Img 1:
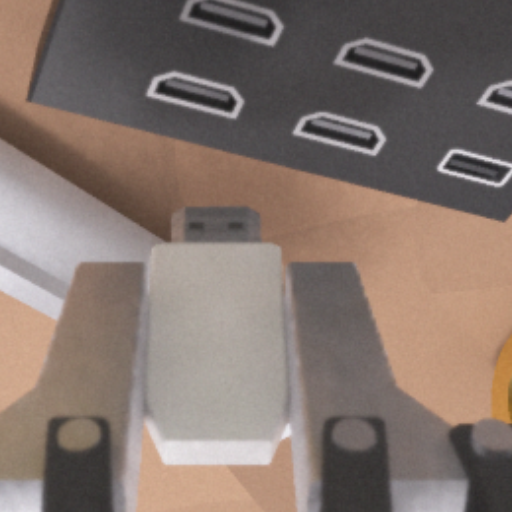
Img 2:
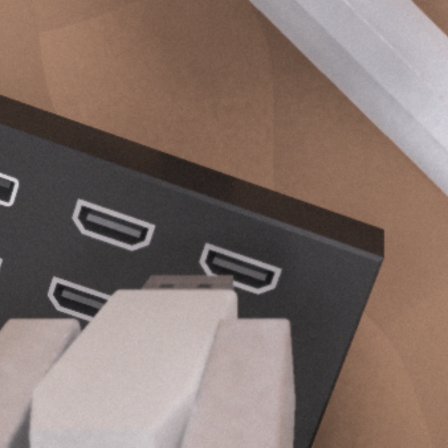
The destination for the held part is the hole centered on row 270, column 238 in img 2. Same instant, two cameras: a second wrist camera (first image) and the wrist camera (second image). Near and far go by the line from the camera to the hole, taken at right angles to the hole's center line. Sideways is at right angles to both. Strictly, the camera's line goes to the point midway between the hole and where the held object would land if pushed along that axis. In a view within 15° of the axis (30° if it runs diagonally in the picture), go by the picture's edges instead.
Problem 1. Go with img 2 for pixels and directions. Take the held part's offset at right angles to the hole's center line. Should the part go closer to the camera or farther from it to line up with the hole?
Farther
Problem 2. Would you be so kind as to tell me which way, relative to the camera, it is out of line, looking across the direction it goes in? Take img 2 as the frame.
Toward the camera
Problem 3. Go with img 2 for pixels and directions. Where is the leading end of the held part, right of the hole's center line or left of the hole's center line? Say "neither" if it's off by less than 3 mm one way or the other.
Left
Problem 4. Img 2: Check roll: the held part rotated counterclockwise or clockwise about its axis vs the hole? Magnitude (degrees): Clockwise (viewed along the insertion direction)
Counterclockwise, 20°
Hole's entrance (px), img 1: (197, 93)
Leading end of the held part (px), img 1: (216, 214)
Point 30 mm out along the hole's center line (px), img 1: (195, 231)
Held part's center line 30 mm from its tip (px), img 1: (216, 383)
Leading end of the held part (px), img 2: (193, 287)
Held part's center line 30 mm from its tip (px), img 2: (126, 397)
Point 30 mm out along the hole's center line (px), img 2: (197, 354)
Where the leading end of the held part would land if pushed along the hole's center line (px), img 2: (222, 238)
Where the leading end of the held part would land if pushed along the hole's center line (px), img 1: (215, 122)
